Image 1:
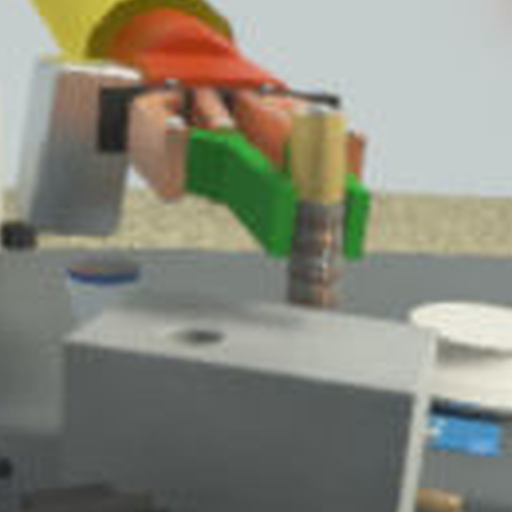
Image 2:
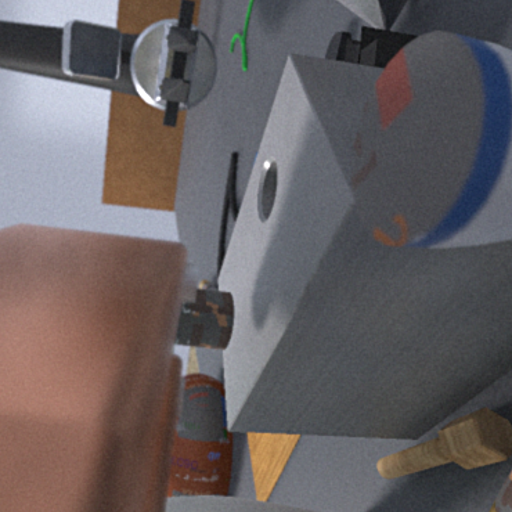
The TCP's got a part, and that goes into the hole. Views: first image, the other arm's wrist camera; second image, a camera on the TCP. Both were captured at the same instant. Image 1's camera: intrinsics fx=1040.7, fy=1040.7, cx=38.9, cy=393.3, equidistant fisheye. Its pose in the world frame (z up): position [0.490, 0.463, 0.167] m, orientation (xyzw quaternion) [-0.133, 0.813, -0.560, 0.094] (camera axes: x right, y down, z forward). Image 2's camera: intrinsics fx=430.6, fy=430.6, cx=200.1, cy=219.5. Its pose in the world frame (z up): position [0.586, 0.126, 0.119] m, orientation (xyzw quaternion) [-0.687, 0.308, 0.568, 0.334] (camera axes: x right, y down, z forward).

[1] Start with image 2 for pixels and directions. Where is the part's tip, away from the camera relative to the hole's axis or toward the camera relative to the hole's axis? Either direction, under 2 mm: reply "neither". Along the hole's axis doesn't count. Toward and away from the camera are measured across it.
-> away
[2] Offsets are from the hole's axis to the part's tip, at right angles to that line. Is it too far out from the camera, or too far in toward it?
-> Too far out from the camera, 3.3 mm.
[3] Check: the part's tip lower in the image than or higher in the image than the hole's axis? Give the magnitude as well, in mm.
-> lower, 33.8 mm
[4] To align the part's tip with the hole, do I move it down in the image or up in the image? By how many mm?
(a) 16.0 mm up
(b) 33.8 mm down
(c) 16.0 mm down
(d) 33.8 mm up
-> d
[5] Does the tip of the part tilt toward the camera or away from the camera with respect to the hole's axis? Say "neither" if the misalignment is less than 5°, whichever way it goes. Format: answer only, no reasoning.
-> neither
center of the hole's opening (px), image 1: (193, 334)
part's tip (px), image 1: (313, 302)
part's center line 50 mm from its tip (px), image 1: (317, 110)
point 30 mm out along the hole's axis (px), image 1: (198, 216)
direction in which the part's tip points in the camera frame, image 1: [0.04, 0.93, 0.36]
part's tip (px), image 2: (227, 320)
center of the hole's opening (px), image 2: (266, 189)
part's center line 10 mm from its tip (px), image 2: (188, 316)
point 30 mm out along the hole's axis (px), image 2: (147, 175)
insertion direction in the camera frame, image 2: [0.99, 0.11, 0.13]
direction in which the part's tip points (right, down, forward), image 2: [0.98, 0.14, 0.14]
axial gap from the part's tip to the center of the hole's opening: 6.1 mm
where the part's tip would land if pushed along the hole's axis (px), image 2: (251, 322)
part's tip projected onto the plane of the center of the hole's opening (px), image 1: (311, 324)
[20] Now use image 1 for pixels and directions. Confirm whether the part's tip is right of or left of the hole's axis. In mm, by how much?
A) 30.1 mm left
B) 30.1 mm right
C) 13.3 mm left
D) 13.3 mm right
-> B
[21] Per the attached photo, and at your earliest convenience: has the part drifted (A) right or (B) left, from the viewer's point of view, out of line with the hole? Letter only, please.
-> A
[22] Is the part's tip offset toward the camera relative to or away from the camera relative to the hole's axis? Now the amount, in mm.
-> away, 15.6 mm
